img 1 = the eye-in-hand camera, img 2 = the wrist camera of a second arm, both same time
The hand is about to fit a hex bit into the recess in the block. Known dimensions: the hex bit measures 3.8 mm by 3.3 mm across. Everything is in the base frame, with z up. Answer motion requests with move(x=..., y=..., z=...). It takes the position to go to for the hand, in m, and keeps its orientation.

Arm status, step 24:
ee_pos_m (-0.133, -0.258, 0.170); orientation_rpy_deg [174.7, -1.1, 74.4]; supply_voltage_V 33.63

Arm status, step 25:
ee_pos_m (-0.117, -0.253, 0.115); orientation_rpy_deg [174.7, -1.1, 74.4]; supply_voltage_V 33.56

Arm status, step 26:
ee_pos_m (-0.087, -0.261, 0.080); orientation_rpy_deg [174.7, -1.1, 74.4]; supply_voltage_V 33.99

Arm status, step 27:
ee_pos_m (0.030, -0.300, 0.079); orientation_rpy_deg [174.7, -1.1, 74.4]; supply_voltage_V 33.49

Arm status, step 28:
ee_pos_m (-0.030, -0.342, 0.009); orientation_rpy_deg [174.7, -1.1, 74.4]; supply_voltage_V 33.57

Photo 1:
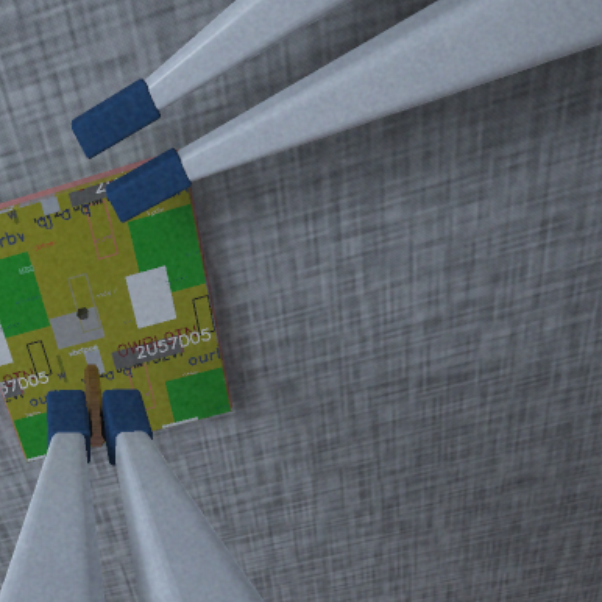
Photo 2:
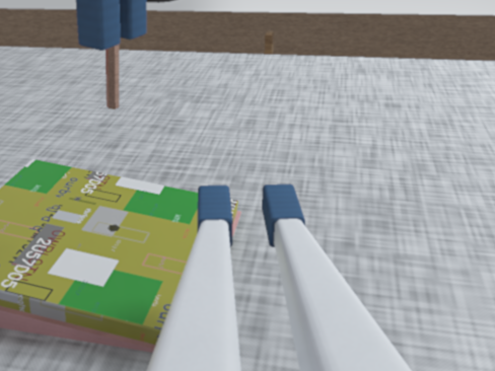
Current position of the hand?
(-0.030, -0.342, 0.009)
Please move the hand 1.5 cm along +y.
move(x=-0.030, y=-0.327, z=0.009)
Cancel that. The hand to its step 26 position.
move(x=-0.087, y=-0.261, z=0.080)
